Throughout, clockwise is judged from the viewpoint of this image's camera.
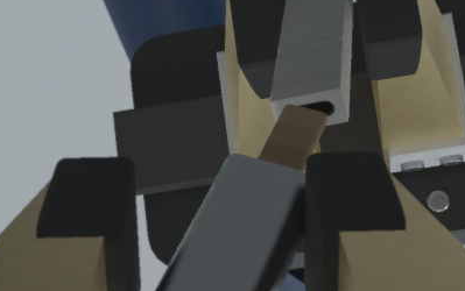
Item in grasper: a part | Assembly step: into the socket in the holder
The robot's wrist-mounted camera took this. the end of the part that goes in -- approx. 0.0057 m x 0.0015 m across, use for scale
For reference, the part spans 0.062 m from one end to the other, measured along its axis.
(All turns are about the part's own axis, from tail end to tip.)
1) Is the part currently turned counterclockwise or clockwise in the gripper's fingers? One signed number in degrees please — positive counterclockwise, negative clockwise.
2
